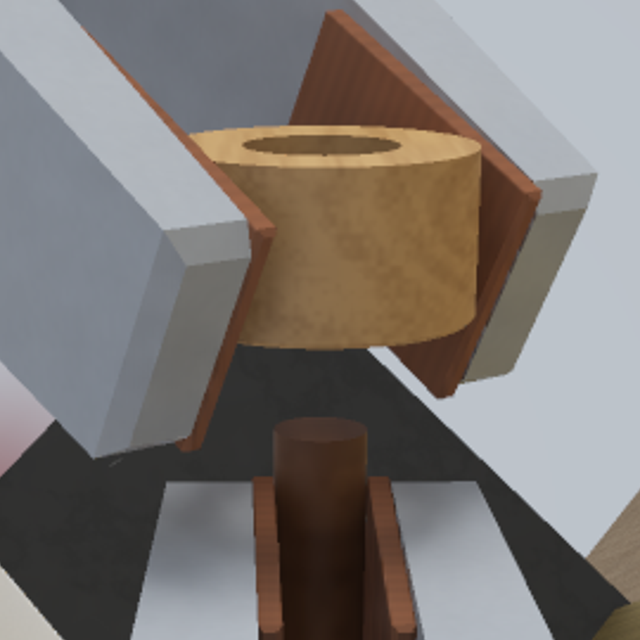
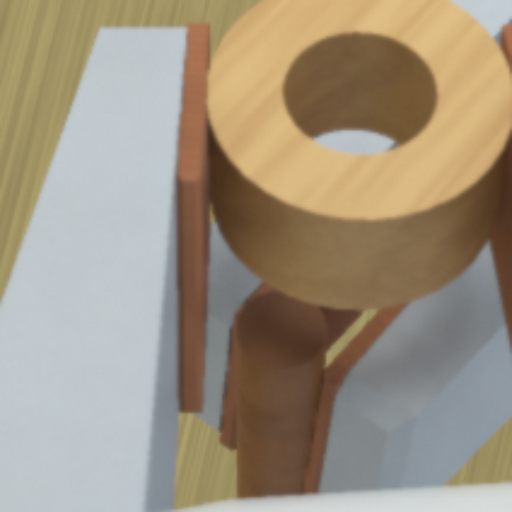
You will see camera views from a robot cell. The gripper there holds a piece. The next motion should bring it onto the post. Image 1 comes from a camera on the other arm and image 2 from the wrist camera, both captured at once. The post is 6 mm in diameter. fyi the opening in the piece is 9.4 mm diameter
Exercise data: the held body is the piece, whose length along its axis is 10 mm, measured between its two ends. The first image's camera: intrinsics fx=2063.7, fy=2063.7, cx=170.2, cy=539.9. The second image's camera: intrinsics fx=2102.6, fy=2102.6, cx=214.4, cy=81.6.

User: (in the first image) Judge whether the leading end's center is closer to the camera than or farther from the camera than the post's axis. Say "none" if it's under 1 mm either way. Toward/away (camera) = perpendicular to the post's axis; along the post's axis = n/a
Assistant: Closer
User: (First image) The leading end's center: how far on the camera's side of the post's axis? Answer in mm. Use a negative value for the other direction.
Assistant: 7
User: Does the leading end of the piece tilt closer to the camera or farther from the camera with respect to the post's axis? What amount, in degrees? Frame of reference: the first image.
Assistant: 0 degrees
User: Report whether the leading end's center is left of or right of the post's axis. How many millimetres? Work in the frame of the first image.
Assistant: 0 mm
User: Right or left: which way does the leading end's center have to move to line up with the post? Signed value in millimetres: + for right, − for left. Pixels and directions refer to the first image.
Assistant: 0
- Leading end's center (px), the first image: [318, 315]
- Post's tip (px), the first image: [320, 429]
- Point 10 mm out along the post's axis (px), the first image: [322, 275]
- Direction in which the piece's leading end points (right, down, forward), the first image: [0.01, 0.95, 0.31]
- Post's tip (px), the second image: [281, 329]
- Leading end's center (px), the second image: [353, 188]
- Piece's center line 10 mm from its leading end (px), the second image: [360, 93]
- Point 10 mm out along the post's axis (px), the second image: [284, 245]
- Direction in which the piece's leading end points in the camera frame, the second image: [0.01, 0.62, 0.79]
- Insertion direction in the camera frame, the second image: [0.01, 0.62, 0.79]
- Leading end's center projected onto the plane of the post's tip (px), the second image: [348, 264]
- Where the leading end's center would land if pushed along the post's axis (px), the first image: [316, 458]
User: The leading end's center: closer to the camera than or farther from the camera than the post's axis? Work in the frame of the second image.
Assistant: Farther
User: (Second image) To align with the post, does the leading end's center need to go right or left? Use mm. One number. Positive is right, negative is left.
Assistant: -4
